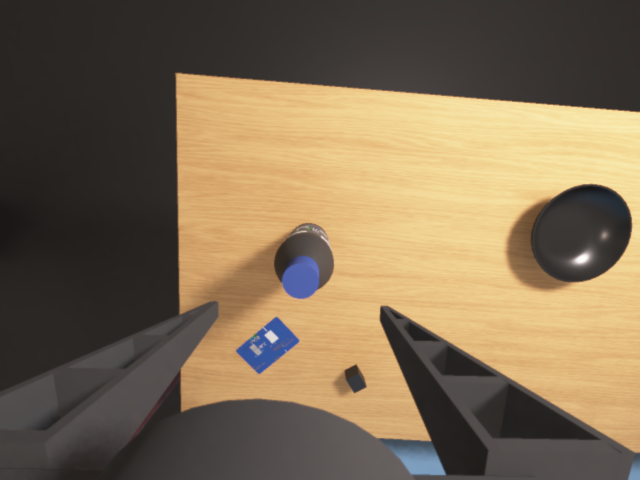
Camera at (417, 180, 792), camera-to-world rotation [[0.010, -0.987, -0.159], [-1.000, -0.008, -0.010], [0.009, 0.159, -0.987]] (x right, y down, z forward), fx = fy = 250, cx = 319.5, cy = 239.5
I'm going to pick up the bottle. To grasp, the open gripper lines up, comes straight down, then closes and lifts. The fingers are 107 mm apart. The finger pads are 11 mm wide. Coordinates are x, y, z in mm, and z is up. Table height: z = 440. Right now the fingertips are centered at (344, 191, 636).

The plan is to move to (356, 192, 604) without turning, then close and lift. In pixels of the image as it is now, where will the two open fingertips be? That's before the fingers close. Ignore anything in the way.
(232, 276) and (369, 280)

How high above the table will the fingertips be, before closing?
164 mm

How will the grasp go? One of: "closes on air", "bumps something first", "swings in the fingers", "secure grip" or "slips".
secure grip

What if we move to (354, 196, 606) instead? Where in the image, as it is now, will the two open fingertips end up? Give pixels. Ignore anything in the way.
(227, 280) and (365, 283)

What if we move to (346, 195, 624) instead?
(219, 299) and (370, 303)
